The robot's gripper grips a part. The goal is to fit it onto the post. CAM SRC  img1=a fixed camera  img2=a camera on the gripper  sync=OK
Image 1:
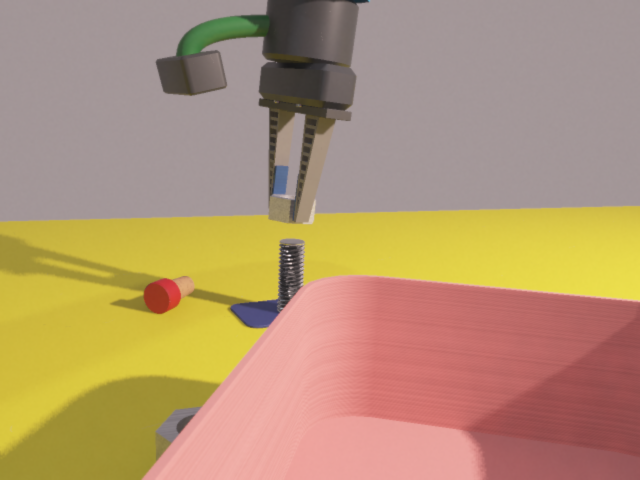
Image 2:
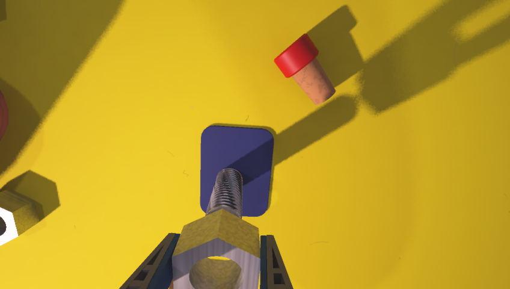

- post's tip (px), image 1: (292, 241)
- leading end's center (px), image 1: (291, 220)
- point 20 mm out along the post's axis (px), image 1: (293, 214)
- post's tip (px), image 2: (222, 224)
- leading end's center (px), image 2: (221, 243)
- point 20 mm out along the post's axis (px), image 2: (218, 252)
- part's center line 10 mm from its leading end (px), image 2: (218, 261)
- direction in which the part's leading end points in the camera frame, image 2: [-0.04, -0.33, 0.94]
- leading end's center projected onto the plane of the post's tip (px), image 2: (224, 222)
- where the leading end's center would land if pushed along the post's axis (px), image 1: (290, 240)
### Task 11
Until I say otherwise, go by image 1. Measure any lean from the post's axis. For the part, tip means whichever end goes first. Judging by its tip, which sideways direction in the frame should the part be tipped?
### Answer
Right
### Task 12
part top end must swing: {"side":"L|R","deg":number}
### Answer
{"side":"L","deg":4}
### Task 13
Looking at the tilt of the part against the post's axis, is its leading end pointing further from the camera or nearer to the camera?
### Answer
nearer
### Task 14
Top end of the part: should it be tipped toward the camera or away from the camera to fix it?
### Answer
toward
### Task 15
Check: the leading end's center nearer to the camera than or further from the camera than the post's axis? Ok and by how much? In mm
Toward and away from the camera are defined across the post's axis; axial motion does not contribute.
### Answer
further, 0.3 mm
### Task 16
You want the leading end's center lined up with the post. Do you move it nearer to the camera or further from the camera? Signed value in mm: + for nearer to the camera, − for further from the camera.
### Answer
0.3
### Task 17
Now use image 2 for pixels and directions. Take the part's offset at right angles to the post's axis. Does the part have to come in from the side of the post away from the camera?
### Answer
No
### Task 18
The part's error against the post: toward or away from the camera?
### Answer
Toward
